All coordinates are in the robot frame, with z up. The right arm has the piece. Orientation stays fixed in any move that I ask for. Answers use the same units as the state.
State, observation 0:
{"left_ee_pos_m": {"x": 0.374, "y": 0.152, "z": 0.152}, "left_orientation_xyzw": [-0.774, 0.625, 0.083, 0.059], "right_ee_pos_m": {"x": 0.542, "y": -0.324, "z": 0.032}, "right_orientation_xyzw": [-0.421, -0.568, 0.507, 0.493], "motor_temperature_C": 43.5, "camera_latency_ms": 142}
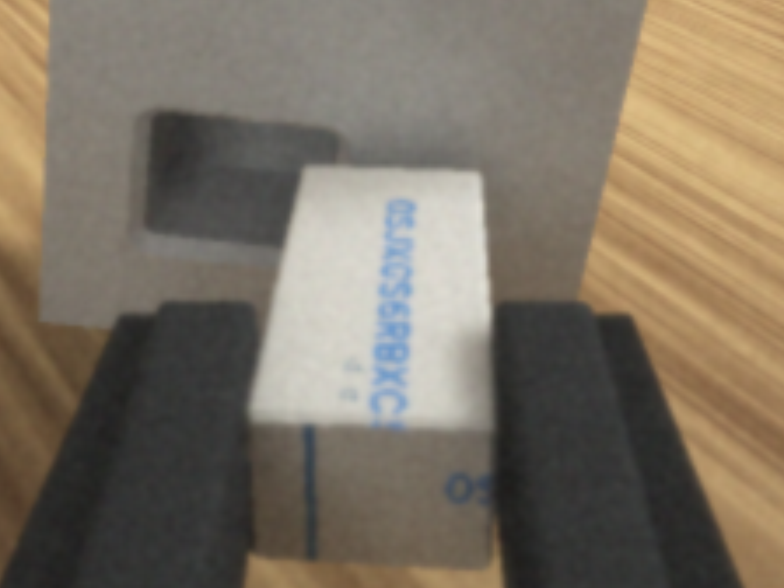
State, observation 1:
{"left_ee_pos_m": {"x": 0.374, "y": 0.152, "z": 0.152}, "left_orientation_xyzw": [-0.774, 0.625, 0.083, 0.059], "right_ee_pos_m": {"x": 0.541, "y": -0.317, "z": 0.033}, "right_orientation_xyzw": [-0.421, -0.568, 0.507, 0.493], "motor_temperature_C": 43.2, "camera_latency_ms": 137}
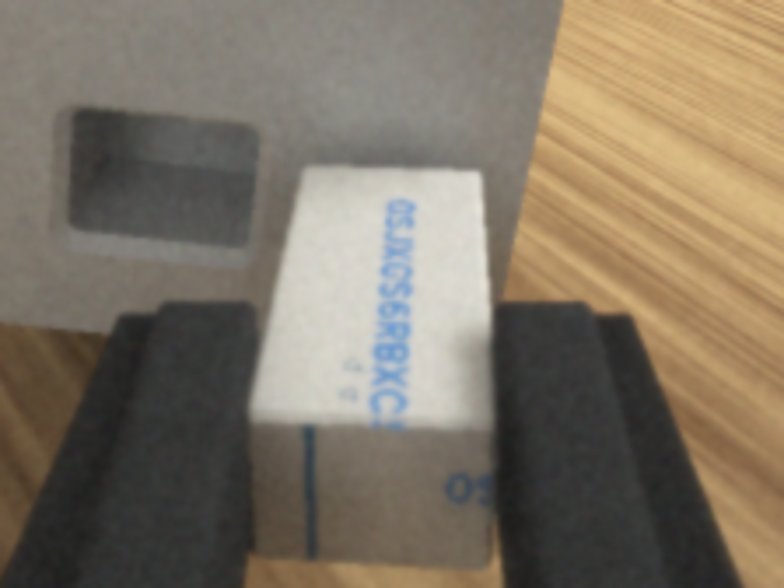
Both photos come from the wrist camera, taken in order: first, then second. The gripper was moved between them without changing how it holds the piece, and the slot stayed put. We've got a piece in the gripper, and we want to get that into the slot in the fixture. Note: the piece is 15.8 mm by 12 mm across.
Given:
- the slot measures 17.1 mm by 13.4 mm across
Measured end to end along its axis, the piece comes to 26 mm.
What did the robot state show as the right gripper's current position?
{"x": 0.541, "y": -0.317, "z": 0.033}
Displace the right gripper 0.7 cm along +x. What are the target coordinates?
{"x": 0.548, "y": -0.317, "z": 0.033}
